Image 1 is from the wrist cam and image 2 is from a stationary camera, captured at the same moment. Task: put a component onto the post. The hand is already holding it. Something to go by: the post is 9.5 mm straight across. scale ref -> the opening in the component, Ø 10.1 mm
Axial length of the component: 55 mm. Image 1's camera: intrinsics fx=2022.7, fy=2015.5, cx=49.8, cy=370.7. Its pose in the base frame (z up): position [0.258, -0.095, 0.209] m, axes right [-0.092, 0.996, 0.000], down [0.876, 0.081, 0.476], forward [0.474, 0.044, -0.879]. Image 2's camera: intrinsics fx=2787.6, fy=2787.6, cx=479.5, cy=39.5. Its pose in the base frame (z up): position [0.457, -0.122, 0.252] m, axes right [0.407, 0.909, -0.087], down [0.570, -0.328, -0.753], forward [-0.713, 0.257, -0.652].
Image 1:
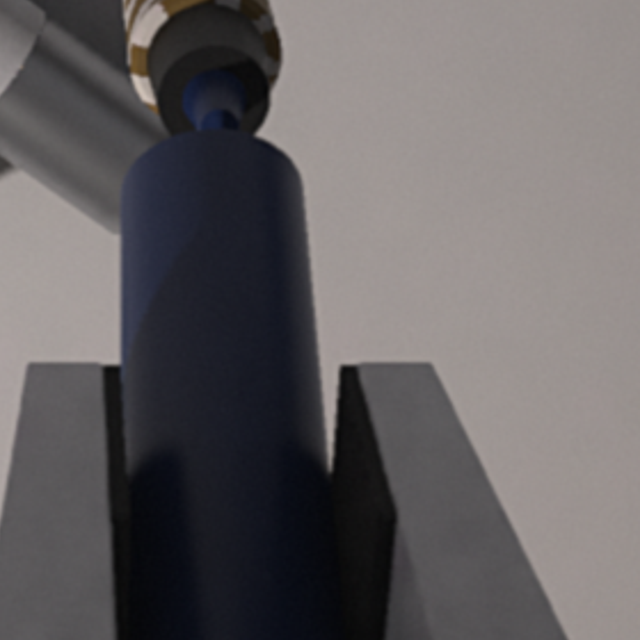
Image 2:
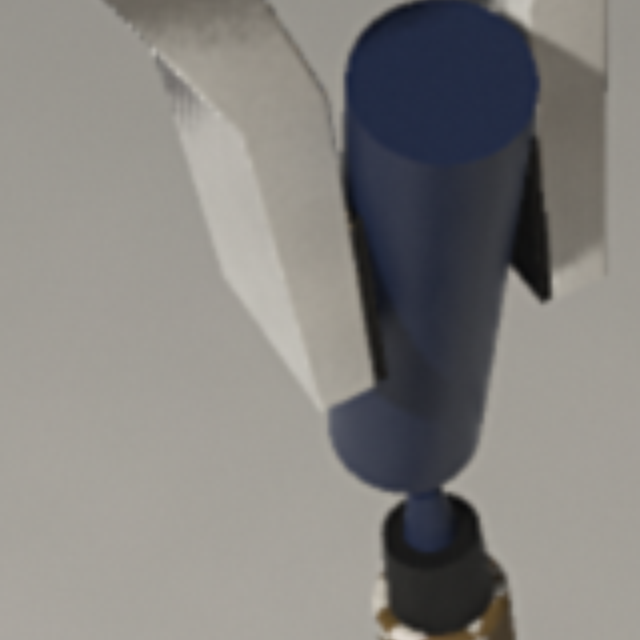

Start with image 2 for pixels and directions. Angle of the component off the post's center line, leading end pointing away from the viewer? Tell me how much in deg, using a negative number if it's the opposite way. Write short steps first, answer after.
If it were straight, the component would be seen about 42° from end-on
It's seen about 24° from end-on
Its tail end leans 42 - 24 = 18° toward the viewer, so its leading end points away from the viewer
=> 18

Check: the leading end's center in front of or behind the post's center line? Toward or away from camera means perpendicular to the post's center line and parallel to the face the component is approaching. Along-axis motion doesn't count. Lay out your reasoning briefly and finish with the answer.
Image 2: leading end at (404, 423), post at (424, 486)
Image 1: leading end at (211, 195), post at (219, 127)
Let g be the gap along the axis, d the offset away from image 2's camera, and s the offset to the right in image 2
s ≈ -0.8 mm
In image 2 it looks 5.3 mm out along the axis: 0.65 g + 0.76 d = 5.3
In image 1 it looks 4.4 mm out along the axis: 0.37 g - 0.77 d + 0.52 s = 4.4
Solving: g = 9.9 mm, d = -1.5 mm
=> In front

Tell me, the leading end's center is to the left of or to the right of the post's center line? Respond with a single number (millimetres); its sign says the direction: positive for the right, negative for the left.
-0.8

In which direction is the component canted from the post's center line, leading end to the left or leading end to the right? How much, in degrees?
Left, 6°

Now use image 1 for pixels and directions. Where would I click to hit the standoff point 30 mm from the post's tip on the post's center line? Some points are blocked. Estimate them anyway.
(257, 314)

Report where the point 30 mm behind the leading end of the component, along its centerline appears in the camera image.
(228, 548)

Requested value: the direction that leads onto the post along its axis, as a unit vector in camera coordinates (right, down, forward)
[0.00, -0.48, 0.88]

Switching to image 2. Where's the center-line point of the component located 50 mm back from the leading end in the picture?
(438, 116)

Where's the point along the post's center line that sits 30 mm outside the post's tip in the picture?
(384, 232)

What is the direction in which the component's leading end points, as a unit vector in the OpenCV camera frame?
[-0.07, 0.52, 0.85]

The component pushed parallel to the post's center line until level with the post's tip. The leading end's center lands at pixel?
(417, 501)

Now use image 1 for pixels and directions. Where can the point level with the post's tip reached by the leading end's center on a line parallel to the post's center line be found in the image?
(201, 141)

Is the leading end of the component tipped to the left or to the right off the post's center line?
Right

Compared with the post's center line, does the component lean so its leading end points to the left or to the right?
Right
